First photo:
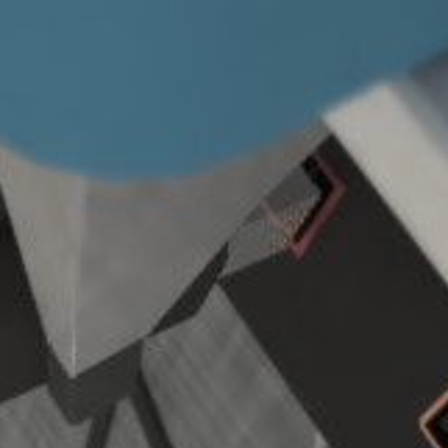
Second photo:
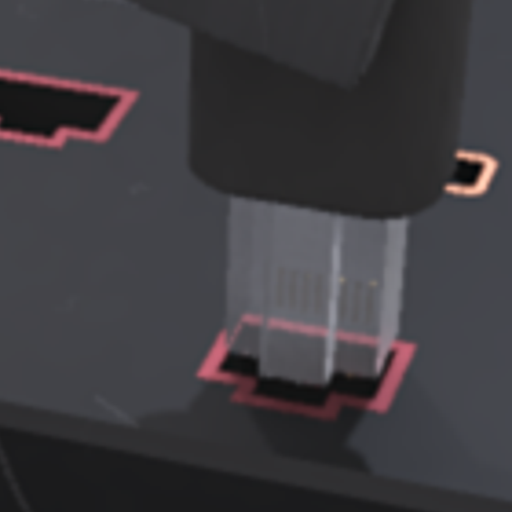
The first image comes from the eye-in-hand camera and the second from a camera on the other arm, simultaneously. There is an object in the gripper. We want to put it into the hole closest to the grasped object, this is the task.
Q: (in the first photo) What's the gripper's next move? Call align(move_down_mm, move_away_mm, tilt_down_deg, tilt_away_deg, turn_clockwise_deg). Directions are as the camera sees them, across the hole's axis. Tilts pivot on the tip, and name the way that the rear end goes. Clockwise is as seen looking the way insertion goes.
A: align(-0.2, -0.1, 0, 0, 0)
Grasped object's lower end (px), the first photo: (288, 199)
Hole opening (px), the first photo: (298, 193)
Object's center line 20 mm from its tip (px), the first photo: (147, 259)
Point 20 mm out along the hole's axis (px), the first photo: (158, 252)
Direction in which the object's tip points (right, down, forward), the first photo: [0.83, -0.37, 0.41]
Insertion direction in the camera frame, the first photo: [0.83, -0.37, 0.42]
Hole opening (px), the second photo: (307, 361)
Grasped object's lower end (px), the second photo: (311, 343)
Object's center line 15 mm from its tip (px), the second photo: (322, 167)
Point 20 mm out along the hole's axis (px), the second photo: (320, 124)
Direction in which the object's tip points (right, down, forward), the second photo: [0.00, 0.79, 0.61]
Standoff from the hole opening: 1.5 mm
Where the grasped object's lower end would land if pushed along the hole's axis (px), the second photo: (310, 360)
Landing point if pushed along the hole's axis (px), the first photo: (298, 195)
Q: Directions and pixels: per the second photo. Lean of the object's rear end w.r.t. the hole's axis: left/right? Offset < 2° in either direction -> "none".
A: none
